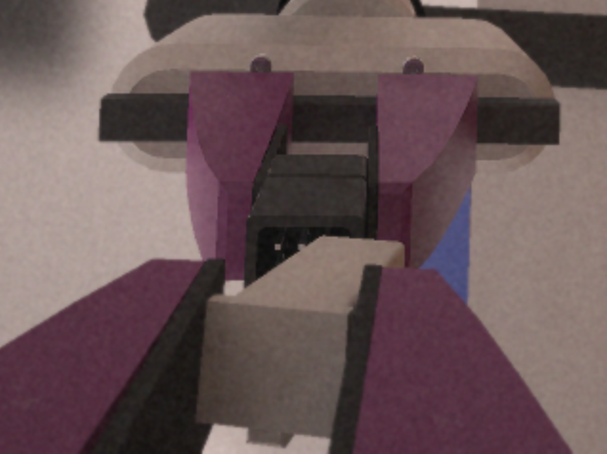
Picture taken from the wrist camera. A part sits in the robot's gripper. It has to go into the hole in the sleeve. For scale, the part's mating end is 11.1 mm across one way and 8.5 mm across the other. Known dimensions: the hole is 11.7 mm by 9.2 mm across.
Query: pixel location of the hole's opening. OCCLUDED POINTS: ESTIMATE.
(303, 264)
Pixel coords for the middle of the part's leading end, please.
(359, 276)
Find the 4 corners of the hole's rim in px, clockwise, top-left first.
(257, 227), (352, 227), (349, 302), (254, 302)
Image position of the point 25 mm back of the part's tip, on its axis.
(290, 347)
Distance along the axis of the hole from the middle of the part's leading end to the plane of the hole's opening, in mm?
3 mm
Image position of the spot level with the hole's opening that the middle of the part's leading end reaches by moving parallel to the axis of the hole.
(360, 264)
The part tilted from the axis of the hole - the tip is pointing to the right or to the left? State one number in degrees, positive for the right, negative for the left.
14
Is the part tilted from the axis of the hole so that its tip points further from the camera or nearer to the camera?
Further
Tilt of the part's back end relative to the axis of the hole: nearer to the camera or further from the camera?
Nearer
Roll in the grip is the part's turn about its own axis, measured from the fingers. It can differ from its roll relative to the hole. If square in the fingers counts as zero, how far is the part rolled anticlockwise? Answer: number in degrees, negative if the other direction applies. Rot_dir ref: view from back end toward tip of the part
0
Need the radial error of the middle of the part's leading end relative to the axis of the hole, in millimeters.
7 mm
